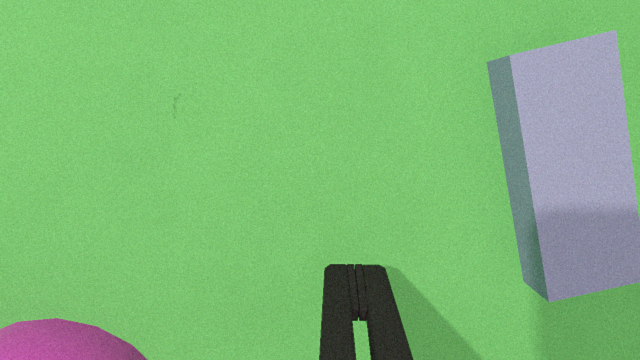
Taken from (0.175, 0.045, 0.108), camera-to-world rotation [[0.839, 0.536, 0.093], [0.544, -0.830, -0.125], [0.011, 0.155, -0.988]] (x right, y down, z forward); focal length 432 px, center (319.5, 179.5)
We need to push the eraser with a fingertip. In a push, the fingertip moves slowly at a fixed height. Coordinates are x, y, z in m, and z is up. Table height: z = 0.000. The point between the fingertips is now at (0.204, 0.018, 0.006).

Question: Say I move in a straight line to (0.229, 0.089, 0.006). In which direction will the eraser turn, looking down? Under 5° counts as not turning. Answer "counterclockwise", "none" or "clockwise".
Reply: clockwise

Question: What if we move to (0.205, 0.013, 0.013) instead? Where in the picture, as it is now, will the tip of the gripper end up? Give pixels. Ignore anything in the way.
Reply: (350, 297)

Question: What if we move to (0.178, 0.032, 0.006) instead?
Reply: (296, 166)
